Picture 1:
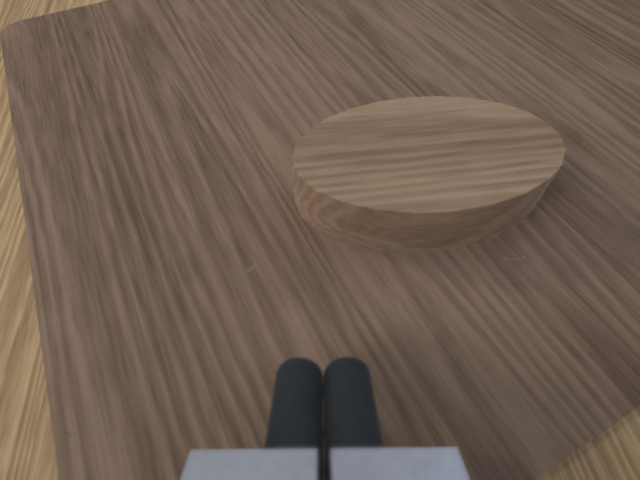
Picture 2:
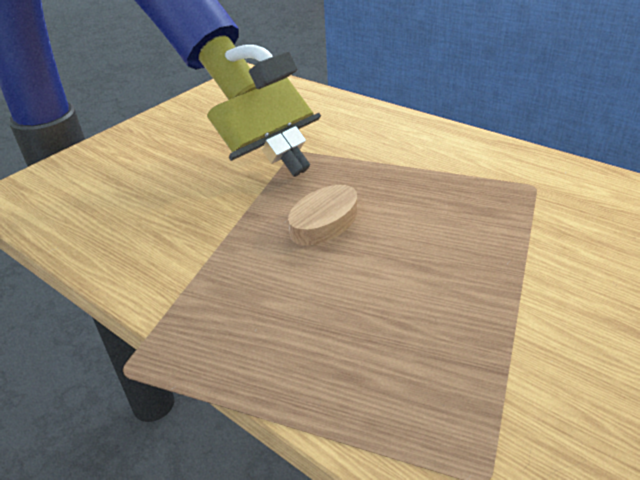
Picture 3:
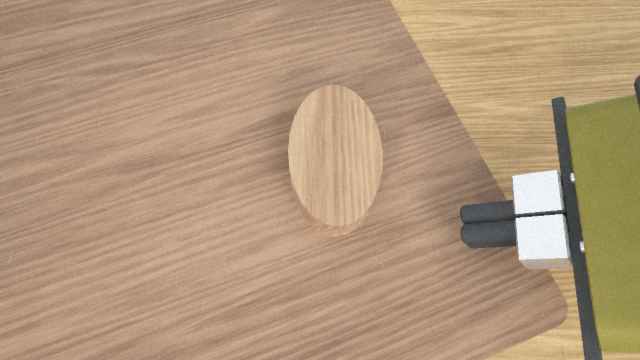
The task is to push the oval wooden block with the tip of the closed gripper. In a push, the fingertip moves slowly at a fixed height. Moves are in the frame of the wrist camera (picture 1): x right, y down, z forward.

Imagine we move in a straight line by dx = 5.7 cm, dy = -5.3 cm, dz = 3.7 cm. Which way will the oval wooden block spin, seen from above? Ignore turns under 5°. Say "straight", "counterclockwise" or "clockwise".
counterclockwise

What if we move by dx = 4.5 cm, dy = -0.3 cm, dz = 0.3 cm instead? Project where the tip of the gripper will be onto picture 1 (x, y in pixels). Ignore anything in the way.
[506, 370]

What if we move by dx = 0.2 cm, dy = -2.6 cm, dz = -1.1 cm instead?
[333, 286]

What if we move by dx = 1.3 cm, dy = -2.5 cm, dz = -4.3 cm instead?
[424, 316]
